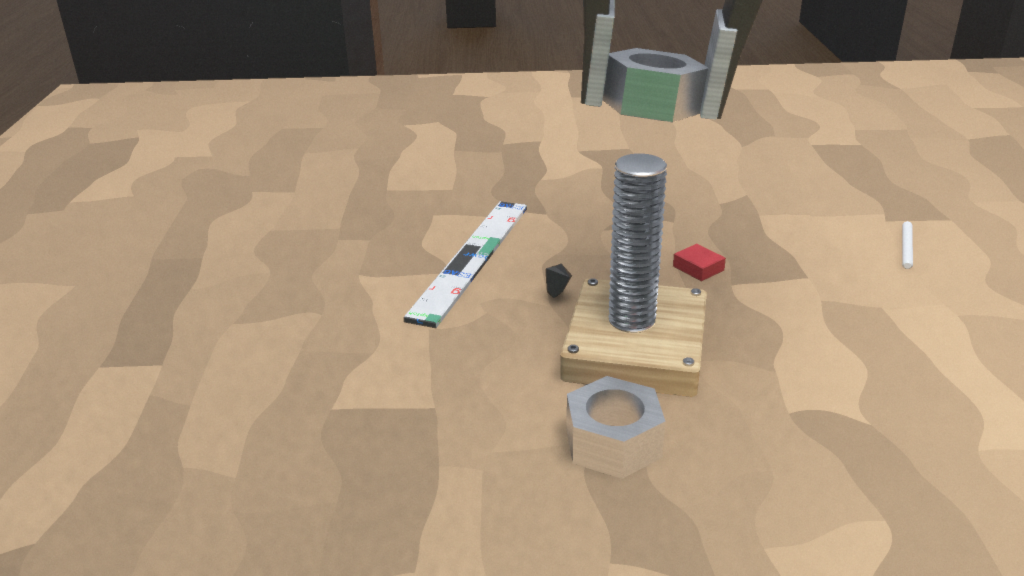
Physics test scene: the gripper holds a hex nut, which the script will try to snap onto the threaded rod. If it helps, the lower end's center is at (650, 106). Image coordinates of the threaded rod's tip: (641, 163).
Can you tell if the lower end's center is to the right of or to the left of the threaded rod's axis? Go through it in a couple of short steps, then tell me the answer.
Lower end at (650, 106), threaded rod at (641, 163)
Gap along the axis ≈ 23.0 mm
Pushed straight on, it lands at (647, 155)
Its miss has a component of 5.7 px right
Scale that way ≈ 2.24 px/mm
Offset = 5.7 / 2.24 = 2.5 mm
Answer: Right
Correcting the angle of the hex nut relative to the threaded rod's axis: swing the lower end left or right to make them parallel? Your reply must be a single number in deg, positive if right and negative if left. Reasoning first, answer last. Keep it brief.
Lower end at (650, 106)
20 mm back along its center line: (657, 61)
If it were straight, that would be at (652, 62)
The difference has a component of 4.6 px right
At about 2.34 px/mm, that's 4.6 / 2.34 = 2.0 mm
Its top leans asin(2.0 / 20) = 6° that way, so its lower end points left
Answer: 6
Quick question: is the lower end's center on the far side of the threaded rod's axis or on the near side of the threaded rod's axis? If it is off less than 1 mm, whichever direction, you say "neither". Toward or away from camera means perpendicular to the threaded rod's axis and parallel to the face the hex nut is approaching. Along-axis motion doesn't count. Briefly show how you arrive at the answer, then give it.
Lower end at (650, 106), threaded rod at (641, 163)
Gap along the axis ≈ 23.0 mm
Pushed straight on, it lands at (647, 155)
Its miss has a component of 8.0 px to the far side
Scale that way ≈ 0.89 px/mm
Offset = 8.0 / 0.89 = 9.0 mm
Answer: Far side
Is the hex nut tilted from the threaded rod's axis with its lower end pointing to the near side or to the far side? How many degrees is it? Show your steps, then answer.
If it were straight, the hex nut would be seen about 70° from end-on
It's seen about 75° from end-on
Its top leans 75 - 70 = 5° to the far side, so its lower end points to the near side
Answer: 5 deg to the near side
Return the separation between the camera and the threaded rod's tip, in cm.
42.0 cm
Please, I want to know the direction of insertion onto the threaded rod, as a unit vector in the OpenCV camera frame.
[0.02, 0.85, 0.52]
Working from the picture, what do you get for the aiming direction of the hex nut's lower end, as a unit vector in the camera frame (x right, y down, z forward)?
[-0.09, 0.88, 0.46]
